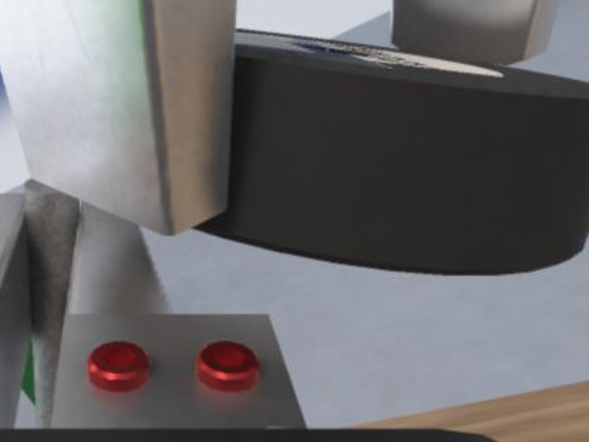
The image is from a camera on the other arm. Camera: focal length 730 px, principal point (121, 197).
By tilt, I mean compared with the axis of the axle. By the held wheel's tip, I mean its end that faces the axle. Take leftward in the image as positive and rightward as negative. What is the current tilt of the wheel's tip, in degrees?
6°
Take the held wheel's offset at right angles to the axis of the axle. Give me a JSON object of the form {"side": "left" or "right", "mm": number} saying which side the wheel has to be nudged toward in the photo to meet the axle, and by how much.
{"side": "left", "mm": 29}
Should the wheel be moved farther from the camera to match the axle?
Yes
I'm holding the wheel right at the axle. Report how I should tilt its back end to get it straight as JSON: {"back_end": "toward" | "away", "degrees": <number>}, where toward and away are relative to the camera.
{"back_end": "toward", "degrees": 6}
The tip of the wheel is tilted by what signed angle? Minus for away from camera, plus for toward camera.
+6°
